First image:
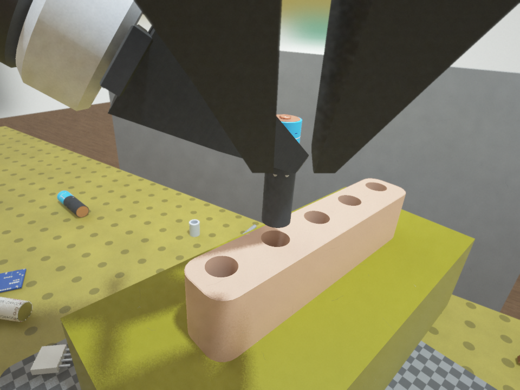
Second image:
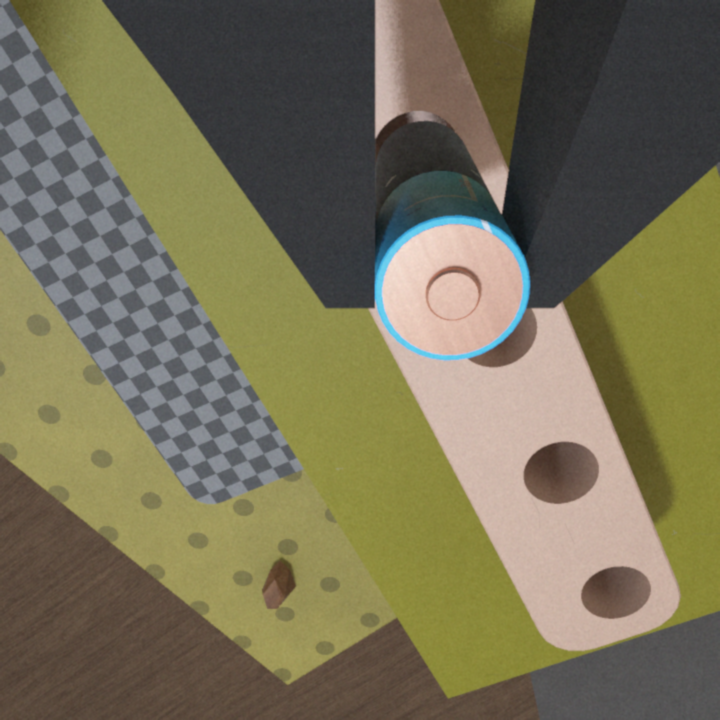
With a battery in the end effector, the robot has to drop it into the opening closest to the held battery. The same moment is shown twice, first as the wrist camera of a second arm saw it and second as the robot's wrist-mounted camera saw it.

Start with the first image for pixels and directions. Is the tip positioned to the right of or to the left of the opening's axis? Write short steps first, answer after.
Tip at [275, 220], opening at [275, 238]
Gap along the axis ≈ 13.2 mm
Pushed straight in, it lands at [274, 238]
Its miss has a component of 1.2 px left
Scale that way ≈ 1.54 px/mm
Offset = 1.2 / 1.54 = 0.8 mm
So: left
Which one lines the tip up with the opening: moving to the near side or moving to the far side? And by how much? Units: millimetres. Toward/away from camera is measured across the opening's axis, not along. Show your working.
The first image: tip at [275, 220], opening at [275, 238]
The second image: tip at [422, 169], opening at [416, 158]
Let g be the gap along the axis, d the offset away from the first image's camera, and s the offset to the right in the first image
s ≈ -0.8 mm
In the first image it looks 11.1 mm out along the axis: 0.83 g + 0.56 d = 11.1
In the second image it looks 0.7 mm across the axis (right is positive): 0.8 d - 0.6 s = 0.7
Solving: g = 13.2 mm, d = 0.3 mm
So: near side, 0.3 mm
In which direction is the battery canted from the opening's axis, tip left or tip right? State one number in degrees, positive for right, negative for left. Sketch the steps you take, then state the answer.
Tip at [275, 220]
50 mm back along its center line: [282, 144]
If it were straight, that would be at [282, 144]
The difference has a component of 0.0 px right
At about 1.78 px/mm, that's 0.0 / 1.78 = 0.0 mm
Its back end leans asin(0.0 / 50) = 0° that way
So: 0
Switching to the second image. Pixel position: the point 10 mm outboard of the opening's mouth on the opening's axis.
[419, 168]
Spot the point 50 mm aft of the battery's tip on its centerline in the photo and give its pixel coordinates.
[442, 251]
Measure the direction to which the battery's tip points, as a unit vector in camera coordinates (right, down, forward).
[0.02, -0.44, 0.90]
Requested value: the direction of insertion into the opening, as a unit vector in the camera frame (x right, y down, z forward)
[0.02, -0.44, 0.90]
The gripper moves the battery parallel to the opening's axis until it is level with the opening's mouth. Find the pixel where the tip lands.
[419, 155]
